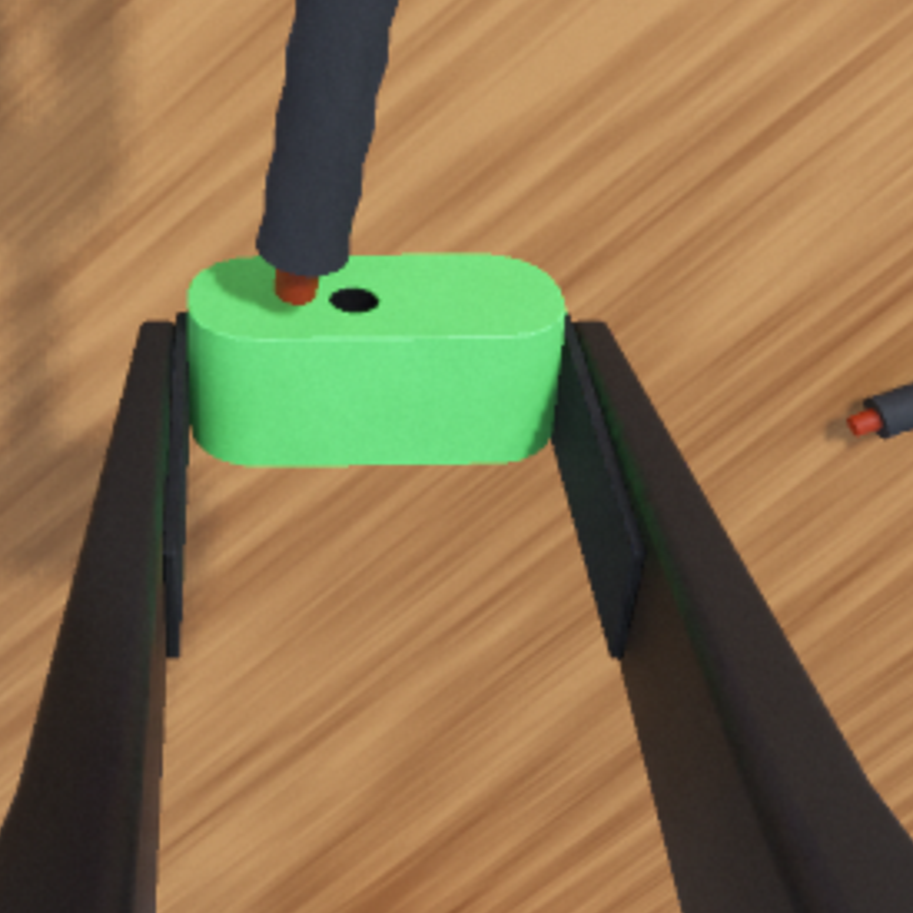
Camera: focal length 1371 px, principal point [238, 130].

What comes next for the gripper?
Swing the gripped insert's tail end 8° to the left and 5° further from the camera, pivoting on its leading end. Shift the gripped insert 6.3 mm to the right and 4.2 mm further from the camera. Then slide it straight in.
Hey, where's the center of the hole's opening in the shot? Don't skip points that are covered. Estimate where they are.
[354, 300]
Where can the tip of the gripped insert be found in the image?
[294, 292]
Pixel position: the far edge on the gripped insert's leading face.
[295, 280]
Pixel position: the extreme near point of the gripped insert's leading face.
[293, 305]
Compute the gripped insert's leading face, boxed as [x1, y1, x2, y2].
[273, 279, 316, 305]
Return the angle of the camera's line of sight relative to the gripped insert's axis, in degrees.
55°
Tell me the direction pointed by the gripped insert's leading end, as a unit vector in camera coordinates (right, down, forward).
[-0.12, 0.87, 0.48]
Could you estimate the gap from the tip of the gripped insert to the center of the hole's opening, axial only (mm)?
3.2 mm
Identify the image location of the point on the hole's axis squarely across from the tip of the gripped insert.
[355, 274]
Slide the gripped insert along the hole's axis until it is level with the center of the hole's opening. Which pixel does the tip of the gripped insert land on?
[294, 319]
